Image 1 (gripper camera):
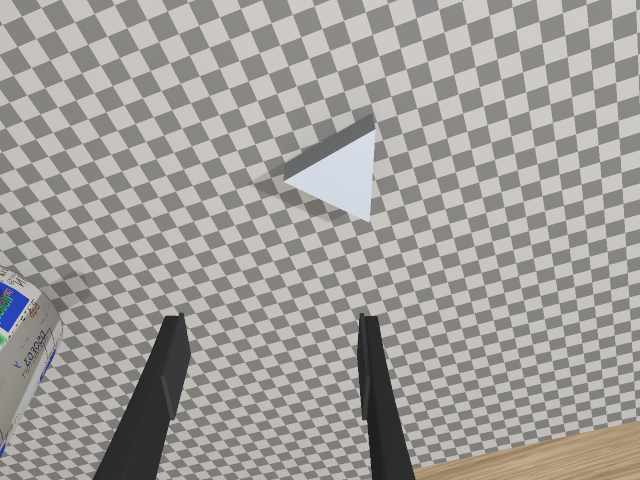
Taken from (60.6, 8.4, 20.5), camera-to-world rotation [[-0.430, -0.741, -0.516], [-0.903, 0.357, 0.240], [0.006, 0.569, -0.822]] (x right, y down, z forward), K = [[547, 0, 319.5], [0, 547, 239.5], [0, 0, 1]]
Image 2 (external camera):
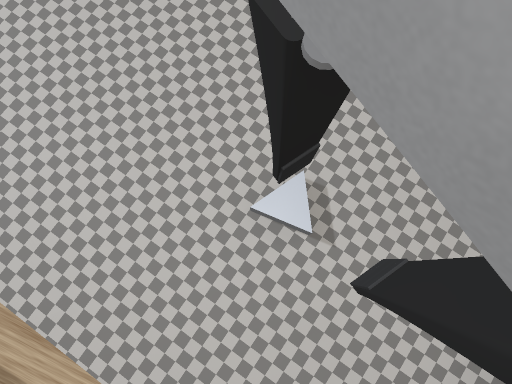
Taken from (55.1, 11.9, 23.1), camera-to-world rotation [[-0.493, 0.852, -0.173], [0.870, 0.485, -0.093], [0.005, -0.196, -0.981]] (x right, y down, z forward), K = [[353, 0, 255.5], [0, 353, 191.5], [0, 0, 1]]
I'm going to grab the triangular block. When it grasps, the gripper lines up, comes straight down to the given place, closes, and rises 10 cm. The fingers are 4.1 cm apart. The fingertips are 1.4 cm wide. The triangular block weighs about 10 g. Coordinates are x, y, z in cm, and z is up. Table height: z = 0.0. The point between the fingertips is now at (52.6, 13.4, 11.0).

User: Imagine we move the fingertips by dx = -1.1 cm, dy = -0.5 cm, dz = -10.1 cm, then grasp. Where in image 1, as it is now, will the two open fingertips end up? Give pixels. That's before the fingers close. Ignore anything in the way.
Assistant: (261, 170) and (363, 170)

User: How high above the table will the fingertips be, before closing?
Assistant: 0.9 cm

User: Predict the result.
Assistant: A finger hits the triangular block on the way in.
